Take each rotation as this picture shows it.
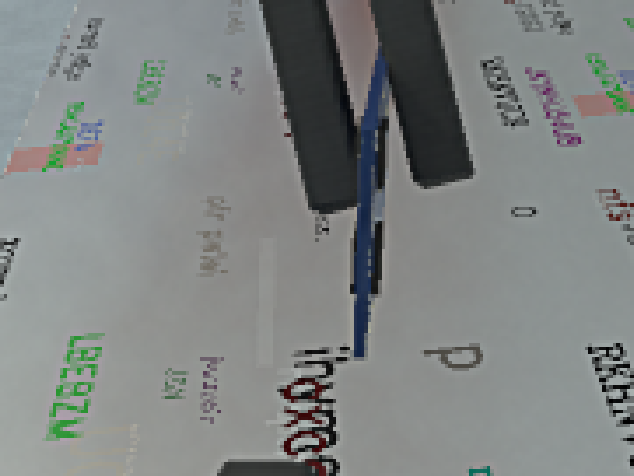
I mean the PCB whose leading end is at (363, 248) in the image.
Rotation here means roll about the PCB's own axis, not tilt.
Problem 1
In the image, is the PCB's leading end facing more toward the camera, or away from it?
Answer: toward
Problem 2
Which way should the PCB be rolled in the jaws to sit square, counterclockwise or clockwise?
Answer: counterclockwise
